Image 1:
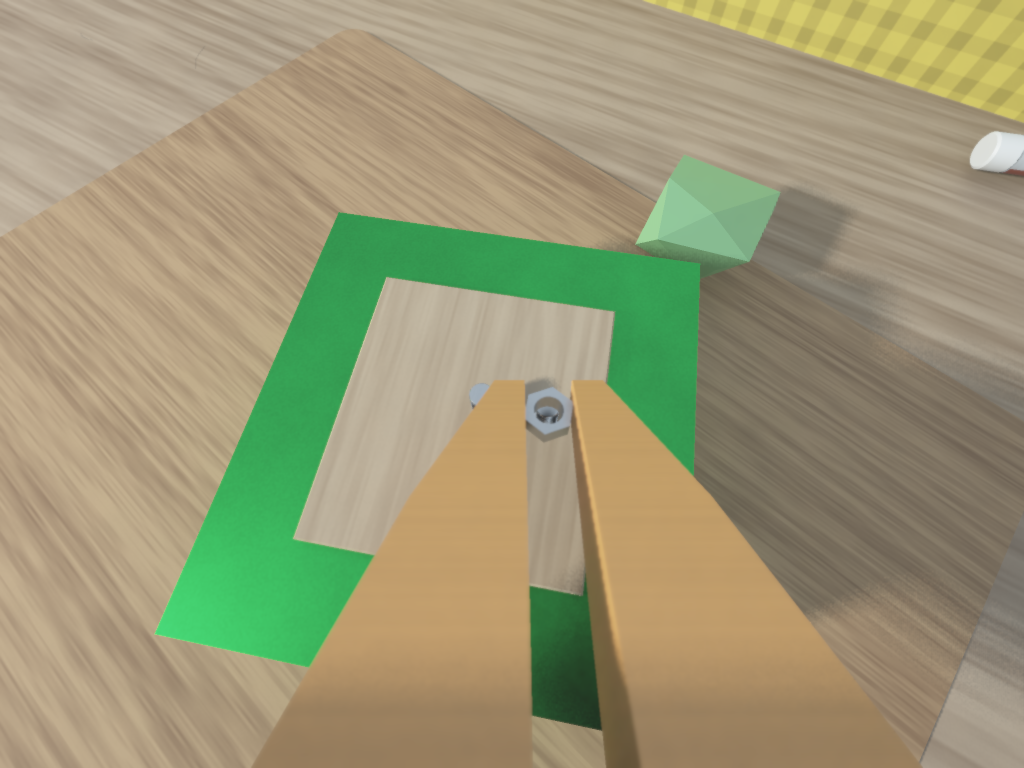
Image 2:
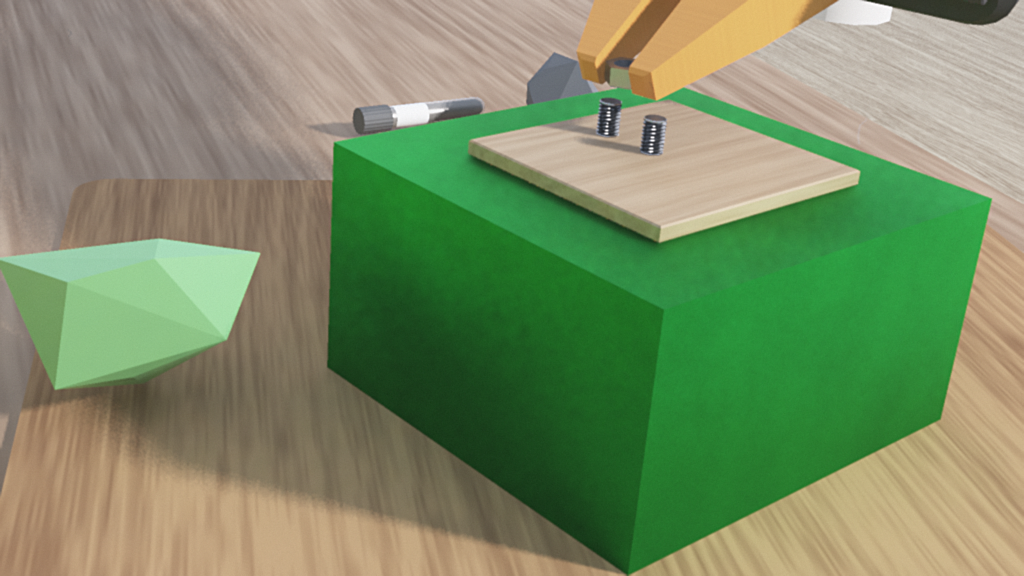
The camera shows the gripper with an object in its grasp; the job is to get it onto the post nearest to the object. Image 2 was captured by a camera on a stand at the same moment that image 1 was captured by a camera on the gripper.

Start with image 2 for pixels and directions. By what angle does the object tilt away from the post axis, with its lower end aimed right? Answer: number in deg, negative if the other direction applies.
+2

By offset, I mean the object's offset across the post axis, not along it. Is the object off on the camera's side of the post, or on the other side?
the other side

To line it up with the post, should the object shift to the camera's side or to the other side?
the camera's side

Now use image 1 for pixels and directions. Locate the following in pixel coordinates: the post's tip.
(547, 405)

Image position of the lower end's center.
(547, 419)

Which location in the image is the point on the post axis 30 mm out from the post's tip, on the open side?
(557, 341)

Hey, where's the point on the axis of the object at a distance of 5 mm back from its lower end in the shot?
(548, 410)

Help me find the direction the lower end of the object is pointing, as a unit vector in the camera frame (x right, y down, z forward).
[0.00, 0.46, 0.89]

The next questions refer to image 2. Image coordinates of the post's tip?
(611, 100)

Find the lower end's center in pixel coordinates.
(624, 82)

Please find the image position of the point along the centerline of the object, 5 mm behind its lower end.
(626, 64)

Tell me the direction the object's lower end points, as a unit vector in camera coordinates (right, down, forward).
[-0.04, 0.89, 0.46]

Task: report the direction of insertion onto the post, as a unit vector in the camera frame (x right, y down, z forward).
[-0.08, 0.91, 0.41]

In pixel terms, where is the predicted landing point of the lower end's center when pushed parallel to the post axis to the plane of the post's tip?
(623, 97)

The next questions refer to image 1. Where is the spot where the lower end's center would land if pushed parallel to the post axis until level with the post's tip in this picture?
(546, 425)

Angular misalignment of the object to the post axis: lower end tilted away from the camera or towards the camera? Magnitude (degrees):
4° towards

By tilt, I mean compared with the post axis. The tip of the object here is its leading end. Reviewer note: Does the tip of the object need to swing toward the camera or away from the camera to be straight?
The tip needs to swing 4° away from the camera.
